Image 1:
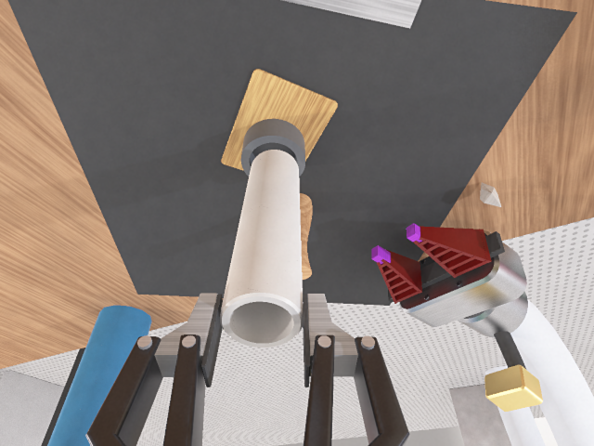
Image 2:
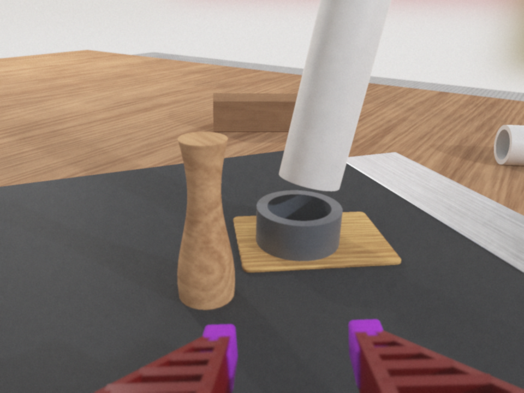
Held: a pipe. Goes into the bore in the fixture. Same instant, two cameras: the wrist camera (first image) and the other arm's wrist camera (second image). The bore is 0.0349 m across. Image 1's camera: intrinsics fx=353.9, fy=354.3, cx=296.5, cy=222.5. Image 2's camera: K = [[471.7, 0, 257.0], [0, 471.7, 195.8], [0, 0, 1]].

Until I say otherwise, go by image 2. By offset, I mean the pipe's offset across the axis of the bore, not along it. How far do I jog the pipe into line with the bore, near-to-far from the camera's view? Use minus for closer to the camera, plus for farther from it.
-1.2 mm
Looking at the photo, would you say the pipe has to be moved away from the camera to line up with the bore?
No
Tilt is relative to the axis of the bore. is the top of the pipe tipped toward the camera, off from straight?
no
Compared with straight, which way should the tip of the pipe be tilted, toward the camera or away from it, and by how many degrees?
Away from the camera, 8°
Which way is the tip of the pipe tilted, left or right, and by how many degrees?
Left, 10 degrees
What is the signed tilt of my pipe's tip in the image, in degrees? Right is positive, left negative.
-10°
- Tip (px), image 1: [274, 172]
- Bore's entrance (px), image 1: [273, 162]
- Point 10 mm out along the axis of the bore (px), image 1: [272, 171]
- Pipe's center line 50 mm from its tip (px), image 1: [271, 212]
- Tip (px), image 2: [309, 180]
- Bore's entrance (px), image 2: [299, 206]
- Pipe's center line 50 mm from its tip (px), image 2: [333, 86]
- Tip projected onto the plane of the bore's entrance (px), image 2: [307, 206]
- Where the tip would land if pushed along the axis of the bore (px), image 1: [275, 158]
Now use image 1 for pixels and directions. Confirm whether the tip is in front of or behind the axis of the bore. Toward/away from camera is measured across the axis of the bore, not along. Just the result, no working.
In front
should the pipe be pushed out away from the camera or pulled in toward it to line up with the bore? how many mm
pushed out away from the camera, 4.2 mm
